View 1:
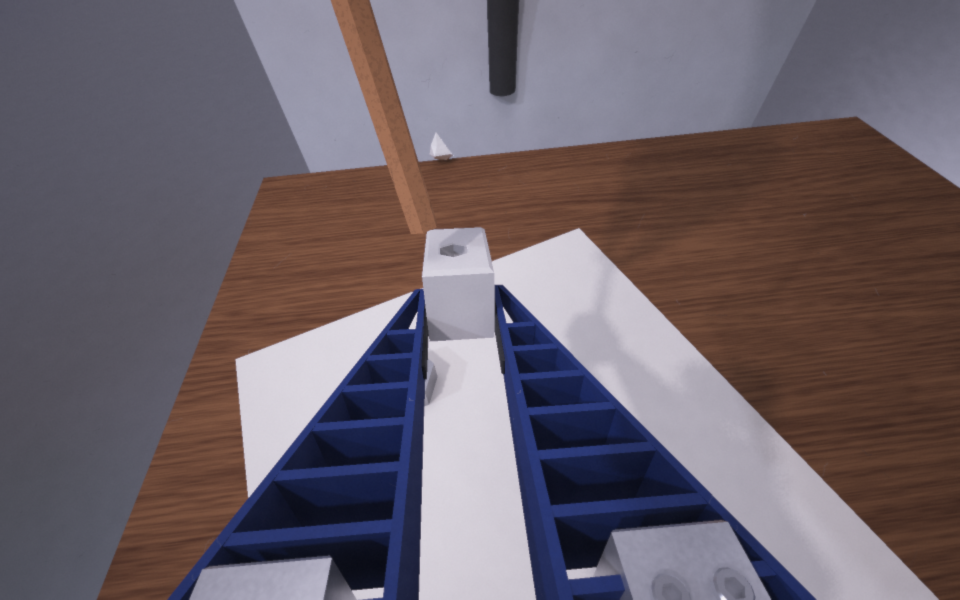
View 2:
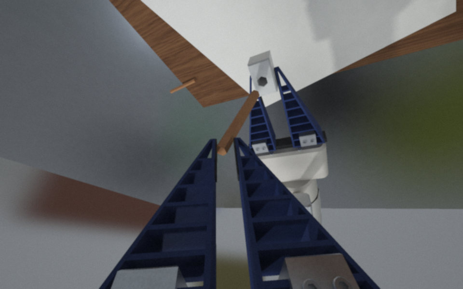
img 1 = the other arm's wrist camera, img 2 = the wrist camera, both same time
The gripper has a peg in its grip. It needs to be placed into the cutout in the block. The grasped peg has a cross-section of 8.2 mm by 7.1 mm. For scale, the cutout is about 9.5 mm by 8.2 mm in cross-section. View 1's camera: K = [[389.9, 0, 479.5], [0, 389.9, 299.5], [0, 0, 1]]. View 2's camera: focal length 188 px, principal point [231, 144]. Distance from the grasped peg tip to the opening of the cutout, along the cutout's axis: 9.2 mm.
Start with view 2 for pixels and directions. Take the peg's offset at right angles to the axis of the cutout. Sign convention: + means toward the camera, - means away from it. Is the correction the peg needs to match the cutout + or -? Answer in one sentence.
The correction is +.

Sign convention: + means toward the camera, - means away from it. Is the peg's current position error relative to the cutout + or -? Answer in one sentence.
The error is -.

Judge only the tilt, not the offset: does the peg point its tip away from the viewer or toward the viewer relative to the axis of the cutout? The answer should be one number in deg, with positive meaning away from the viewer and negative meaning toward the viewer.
-4

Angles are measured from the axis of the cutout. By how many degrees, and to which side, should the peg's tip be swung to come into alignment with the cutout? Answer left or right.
11 degrees, left

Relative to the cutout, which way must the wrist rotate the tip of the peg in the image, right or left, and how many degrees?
Left, 11 degrees
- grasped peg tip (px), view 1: [424, 228]
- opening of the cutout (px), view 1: [453, 249]
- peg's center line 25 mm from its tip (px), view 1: [392, 130]
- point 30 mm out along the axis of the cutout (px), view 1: [446, 141]
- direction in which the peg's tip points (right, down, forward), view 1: [0.23, 0.83, 0.51]
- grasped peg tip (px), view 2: [255, 94]
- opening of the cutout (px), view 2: [262, 81]
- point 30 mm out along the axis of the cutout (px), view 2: [260, 97]
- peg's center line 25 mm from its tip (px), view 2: [246, 108]
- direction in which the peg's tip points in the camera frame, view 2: [0.37, -0.65, 0.66]
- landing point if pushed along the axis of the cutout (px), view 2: [256, 89]
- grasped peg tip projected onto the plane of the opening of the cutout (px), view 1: [427, 259]

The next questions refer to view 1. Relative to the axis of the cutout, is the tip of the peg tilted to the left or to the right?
right

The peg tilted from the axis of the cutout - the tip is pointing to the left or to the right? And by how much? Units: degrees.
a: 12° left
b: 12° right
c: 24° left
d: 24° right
b
